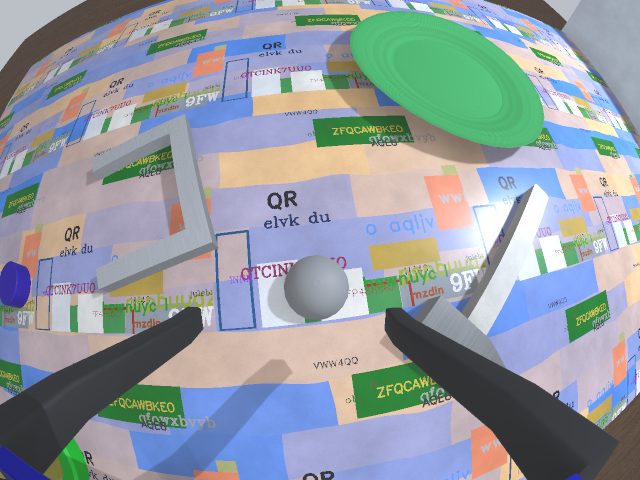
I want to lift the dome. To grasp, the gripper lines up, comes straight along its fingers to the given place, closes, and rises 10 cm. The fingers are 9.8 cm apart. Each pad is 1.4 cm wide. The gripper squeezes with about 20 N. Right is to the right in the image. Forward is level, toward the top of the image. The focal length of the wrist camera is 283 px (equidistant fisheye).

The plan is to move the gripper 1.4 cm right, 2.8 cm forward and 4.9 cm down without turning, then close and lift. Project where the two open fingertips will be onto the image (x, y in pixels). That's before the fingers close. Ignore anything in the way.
[247, 283] and [384, 282]

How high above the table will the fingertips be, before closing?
0.9 cm

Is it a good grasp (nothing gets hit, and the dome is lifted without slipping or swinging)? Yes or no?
Yes

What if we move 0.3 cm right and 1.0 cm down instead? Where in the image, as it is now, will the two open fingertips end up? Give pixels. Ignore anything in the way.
[213, 320] and [385, 320]

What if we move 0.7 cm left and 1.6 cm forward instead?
[192, 289] and [370, 290]

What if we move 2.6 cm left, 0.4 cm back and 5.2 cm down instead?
[195, 325] and [329, 328]
